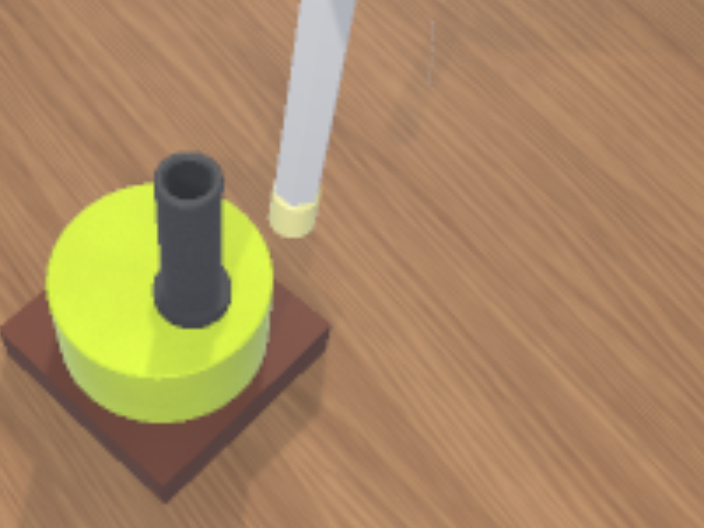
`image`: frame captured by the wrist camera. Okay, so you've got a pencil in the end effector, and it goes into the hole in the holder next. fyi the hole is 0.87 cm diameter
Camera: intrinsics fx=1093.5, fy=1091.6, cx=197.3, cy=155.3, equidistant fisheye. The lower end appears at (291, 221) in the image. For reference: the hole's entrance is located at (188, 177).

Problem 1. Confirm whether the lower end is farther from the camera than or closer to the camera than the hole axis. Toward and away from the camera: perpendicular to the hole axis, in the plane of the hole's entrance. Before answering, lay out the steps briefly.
Lower end at (291, 221), hole at (188, 177)
Gap along the axis ≈ 17.2 mm
Pushed straight in, it lands at (285, 276)
Its miss has a component of 96.2 px closer to the camera
Scale that way ≈ 4.76 px/mm
Offset = 96.2 / 4.76 = 20.2 mm
So: closer

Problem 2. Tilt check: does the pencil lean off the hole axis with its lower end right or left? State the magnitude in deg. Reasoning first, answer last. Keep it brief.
Lower end at (291, 221)
30 mm back along its center line: (311, 101)
If it were straight, that would be at (303, 100)
The difference has a component of 8.4 px right
At about 7.35 px/mm, that's 8.4 / 7.35 = 1.1 mm
Its back end leans asin(1.1 / 30) = 2° that way, so its lower end points left
So: 2° left
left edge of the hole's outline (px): (164, 177)
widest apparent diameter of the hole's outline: 48 px
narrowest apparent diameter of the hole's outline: 39 px
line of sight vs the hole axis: 36°
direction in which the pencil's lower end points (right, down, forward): [-0.03, 0.60, 0.80]
